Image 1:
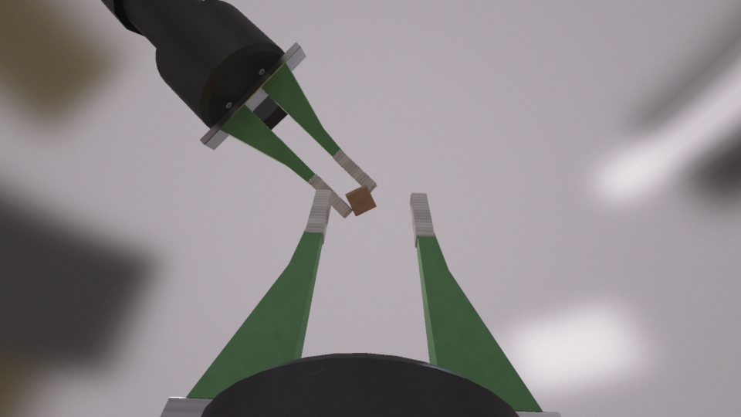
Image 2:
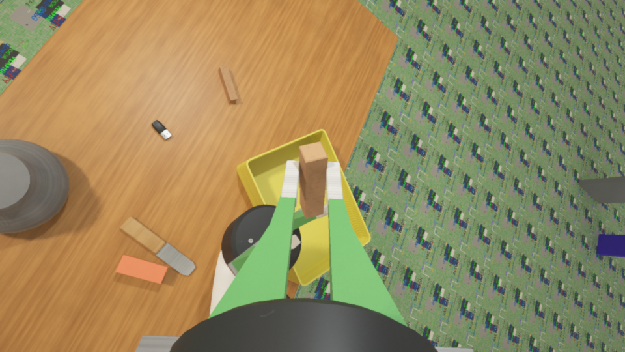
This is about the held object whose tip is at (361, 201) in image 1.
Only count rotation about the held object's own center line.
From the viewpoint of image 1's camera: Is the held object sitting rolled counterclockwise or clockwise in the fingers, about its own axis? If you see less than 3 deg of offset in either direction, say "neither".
clockwise

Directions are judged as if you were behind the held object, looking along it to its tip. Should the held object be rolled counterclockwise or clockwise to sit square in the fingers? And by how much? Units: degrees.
20 deg clockwise

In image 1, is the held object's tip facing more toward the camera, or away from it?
toward

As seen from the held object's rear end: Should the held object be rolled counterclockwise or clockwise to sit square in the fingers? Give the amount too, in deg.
20 deg clockwise
